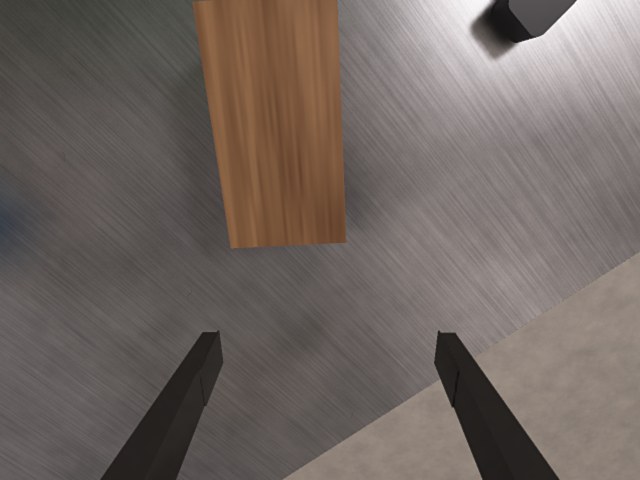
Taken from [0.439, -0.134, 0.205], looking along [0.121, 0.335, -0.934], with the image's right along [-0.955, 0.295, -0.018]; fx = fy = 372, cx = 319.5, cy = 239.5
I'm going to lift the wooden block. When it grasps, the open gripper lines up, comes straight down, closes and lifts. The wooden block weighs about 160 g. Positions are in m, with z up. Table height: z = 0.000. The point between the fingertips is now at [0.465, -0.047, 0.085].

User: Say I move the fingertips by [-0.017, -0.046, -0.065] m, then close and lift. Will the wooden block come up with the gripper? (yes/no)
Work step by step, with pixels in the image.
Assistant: Open fingertips: [251, 185] and [416, 184]
Their height above the table: 0.021 m
Way in: a finger hits the wooden block at [227, 190].
Answer: no
